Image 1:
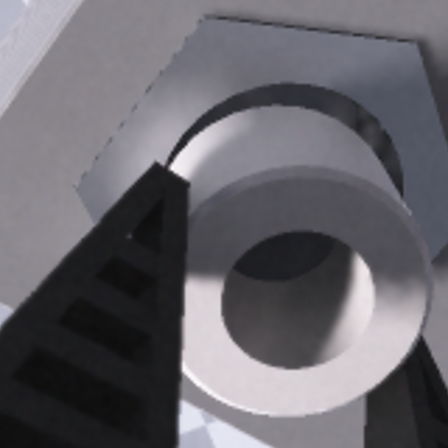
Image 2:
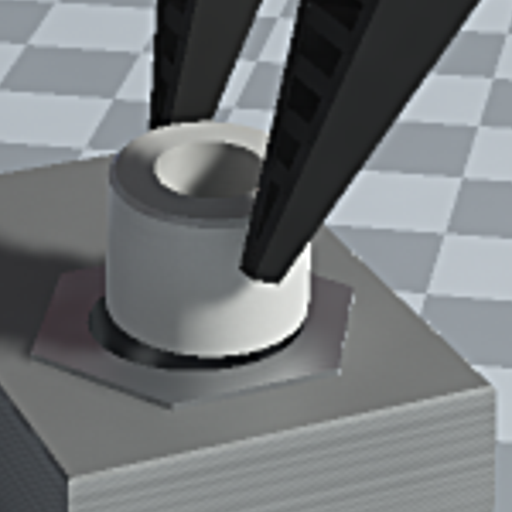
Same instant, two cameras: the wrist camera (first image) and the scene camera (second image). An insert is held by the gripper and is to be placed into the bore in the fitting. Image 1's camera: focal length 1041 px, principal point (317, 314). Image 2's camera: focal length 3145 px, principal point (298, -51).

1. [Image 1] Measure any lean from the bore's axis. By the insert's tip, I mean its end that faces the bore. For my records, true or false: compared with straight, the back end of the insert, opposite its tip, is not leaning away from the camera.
True
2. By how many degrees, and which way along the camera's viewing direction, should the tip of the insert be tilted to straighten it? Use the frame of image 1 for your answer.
5° toward the camera
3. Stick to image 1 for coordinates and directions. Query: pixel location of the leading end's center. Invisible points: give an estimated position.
(276, 222)
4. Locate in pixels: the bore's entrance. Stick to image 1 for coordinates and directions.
(283, 204)
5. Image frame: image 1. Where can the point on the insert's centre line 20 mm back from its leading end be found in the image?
(293, 285)
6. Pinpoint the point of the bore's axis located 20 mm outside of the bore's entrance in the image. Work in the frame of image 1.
(313, 273)
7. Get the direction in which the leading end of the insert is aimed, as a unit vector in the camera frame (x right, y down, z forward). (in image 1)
[-0.14, -0.46, 0.88]
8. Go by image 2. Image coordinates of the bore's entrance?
(195, 319)
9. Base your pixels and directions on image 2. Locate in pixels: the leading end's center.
(207, 299)
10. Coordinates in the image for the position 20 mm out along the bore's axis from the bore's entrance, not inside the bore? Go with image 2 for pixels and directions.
(194, 207)
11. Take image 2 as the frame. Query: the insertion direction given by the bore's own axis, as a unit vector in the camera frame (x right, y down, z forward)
[0.00, 0.94, 0.35]
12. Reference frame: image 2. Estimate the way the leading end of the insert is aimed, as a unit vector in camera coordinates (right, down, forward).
[-0.04, 0.90, 0.44]
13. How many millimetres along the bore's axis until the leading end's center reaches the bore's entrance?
3 mm
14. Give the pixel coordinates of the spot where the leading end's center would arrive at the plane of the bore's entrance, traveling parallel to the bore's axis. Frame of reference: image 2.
(207, 319)
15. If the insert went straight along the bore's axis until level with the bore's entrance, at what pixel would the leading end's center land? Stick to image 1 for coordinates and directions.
(271, 211)
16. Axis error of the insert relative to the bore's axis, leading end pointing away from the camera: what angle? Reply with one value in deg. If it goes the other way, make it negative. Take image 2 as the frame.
6
